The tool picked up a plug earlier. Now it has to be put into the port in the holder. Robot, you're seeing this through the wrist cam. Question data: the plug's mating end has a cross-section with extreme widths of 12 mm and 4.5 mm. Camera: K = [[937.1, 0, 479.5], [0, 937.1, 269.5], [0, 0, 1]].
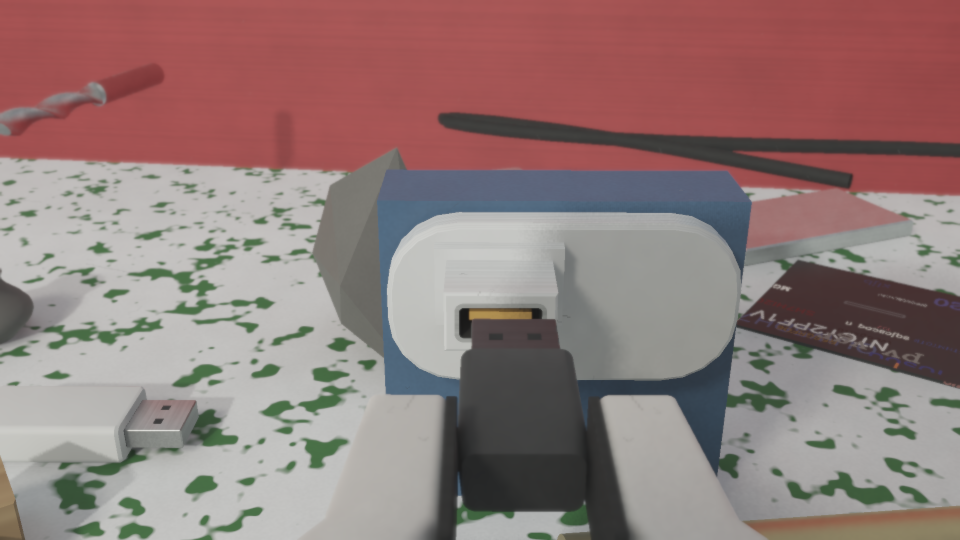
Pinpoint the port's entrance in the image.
x=500, y=323
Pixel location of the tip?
x=513, y=332
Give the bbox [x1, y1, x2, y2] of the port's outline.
[458, 307, 542, 338]
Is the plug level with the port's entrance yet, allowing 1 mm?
No
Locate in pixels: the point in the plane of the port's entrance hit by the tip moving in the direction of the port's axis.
x=511, y=303
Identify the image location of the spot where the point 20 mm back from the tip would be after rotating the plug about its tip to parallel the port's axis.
x=518, y=406
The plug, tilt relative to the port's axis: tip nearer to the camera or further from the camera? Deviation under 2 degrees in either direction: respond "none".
none
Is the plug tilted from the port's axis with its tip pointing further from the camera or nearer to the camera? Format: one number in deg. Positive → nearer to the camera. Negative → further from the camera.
0
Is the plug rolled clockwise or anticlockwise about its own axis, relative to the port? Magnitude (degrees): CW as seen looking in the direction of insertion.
0 degrees
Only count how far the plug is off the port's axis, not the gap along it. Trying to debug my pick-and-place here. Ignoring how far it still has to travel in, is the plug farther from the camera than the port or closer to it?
Closer
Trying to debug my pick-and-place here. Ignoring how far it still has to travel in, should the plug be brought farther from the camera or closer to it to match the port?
Farther
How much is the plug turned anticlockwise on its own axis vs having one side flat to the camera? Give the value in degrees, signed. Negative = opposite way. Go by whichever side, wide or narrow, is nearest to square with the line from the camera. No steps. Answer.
-4
